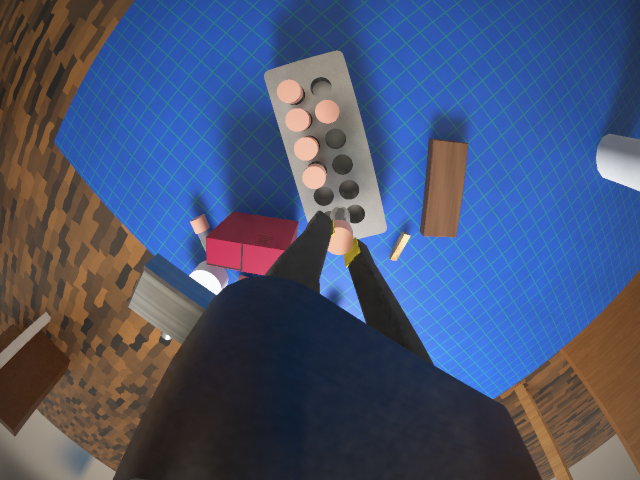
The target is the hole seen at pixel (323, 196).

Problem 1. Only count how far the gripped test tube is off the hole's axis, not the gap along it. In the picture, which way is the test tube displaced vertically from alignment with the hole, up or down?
Down

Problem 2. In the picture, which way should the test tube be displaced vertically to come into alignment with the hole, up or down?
Up

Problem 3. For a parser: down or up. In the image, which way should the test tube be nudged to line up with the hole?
up

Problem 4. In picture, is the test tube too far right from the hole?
Yes

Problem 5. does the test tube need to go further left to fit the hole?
yes
